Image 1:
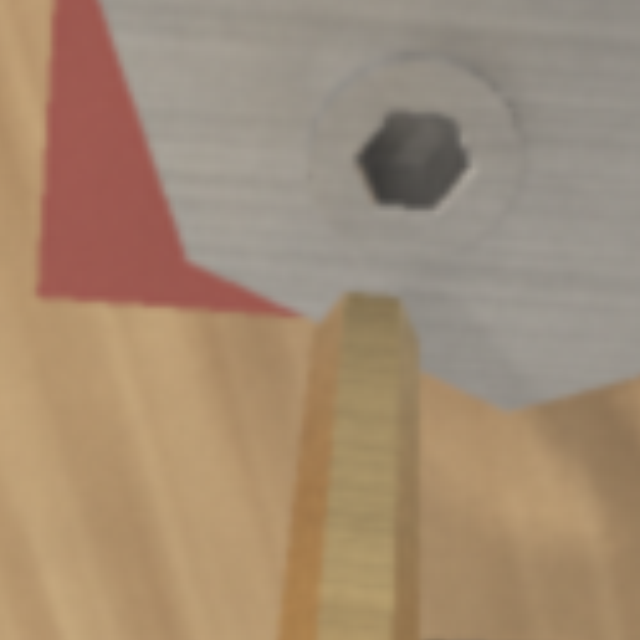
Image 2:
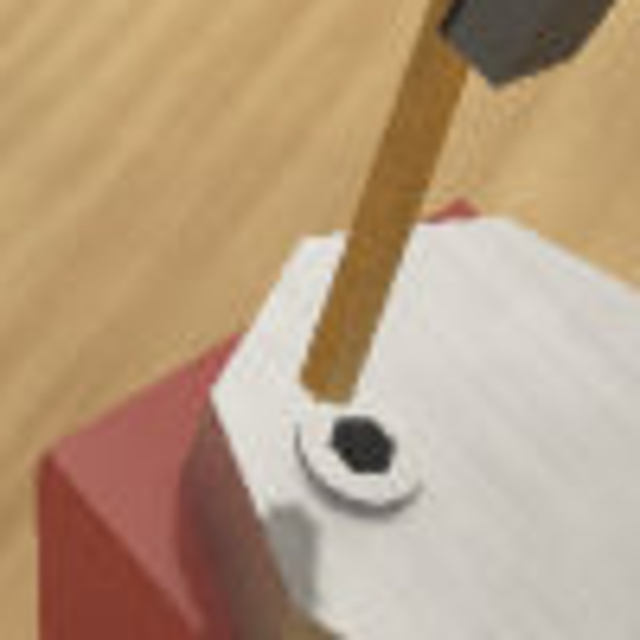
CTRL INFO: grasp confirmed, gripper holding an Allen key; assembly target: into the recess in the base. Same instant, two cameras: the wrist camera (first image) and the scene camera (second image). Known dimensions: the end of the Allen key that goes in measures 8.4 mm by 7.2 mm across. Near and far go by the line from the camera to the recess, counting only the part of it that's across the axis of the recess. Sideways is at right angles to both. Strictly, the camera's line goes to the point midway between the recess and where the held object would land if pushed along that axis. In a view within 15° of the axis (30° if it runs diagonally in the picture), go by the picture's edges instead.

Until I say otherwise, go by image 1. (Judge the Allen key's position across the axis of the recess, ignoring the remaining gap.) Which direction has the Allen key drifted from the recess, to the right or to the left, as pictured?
It has drifted to the left.
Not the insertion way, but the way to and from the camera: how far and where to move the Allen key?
7 mm closer to the camera
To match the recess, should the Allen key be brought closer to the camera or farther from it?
Closer
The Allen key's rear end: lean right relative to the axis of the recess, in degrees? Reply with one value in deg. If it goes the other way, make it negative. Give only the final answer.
-4
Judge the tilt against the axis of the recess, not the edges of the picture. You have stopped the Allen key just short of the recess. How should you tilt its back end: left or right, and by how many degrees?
Right, 4°
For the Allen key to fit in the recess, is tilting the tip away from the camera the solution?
No
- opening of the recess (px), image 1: (414, 163)
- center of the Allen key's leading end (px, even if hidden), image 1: (366, 335)
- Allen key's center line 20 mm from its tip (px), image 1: (360, 438)
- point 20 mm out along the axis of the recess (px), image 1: (437, 271)
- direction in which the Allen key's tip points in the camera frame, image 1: [0.11, -0.48, 0.87]
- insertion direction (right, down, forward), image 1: [0.02, -0.56, 0.82]
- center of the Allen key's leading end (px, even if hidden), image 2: (325, 385)
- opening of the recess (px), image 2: (363, 443)
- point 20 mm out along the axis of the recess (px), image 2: (407, 342)
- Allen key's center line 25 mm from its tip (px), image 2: (379, 233)
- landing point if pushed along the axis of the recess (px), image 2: (297, 453)
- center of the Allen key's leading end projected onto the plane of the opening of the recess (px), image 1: (355, 261)
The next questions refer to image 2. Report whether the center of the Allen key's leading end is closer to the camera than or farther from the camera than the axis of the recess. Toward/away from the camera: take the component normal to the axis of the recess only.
closer
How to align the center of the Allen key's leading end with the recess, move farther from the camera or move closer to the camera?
farther
